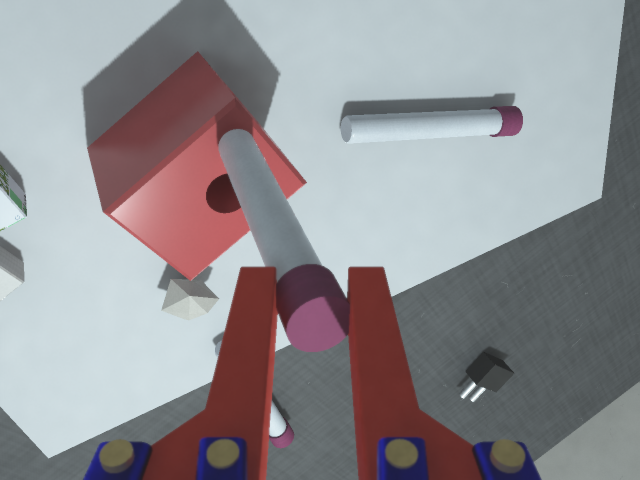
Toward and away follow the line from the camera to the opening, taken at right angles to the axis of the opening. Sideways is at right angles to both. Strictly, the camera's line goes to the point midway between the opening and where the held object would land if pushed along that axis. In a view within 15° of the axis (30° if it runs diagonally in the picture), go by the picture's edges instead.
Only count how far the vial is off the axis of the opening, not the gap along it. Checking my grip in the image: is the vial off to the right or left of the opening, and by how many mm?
Right, 10.6 mm
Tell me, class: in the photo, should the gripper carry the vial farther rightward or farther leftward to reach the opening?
It should carry it farther leftward.
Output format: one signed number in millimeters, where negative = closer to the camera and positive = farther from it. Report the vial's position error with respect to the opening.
-15.1
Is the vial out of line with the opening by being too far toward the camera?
Yes
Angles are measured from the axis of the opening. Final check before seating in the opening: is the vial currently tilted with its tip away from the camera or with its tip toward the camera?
It is tilted with its tip 4° away from the camera.
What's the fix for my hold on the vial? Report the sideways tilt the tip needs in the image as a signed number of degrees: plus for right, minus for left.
-4°
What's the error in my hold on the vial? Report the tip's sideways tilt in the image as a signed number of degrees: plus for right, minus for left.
4°
